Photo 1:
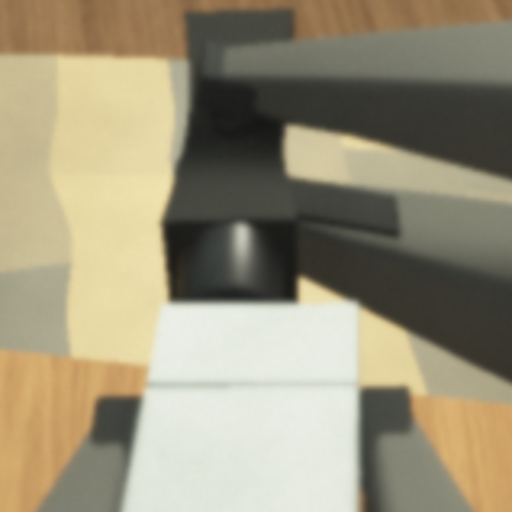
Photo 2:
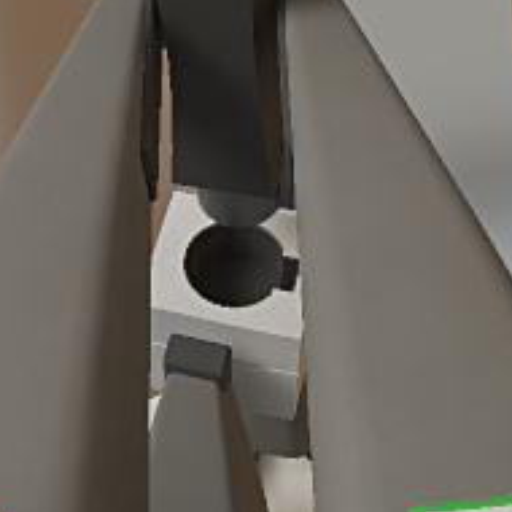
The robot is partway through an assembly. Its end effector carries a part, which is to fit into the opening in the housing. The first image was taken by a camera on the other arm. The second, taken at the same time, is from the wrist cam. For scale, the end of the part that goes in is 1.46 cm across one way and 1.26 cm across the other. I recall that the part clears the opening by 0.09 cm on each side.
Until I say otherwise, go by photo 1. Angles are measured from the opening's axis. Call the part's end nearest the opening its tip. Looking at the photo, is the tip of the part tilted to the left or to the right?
To the right.
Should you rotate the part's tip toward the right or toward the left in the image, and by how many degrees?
Toward the left, 4°
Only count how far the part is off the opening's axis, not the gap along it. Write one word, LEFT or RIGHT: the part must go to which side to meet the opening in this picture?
RIGHT
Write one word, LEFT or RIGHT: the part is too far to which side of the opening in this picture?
LEFT
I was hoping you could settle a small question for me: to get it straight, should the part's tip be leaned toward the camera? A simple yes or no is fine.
Yes
